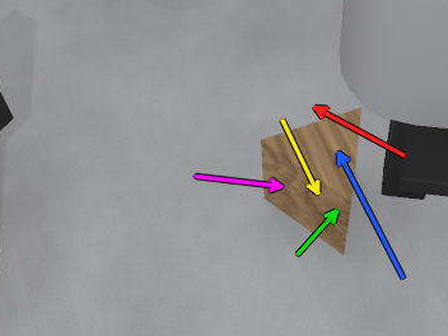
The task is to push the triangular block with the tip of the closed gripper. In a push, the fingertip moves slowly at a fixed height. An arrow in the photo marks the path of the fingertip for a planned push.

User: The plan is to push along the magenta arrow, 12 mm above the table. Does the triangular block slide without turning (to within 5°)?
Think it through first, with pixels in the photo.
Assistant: The push goes from [195, 176] to [281, 186].
In the photo, it goes mostly right.
The center of mass is at [322, 179]. Projected to the push's height, it's at [321, 191].
The push's line passes through the center of mass.
Pushing right, through the center of mass, slides it with almost no turn.
Answer: Yes
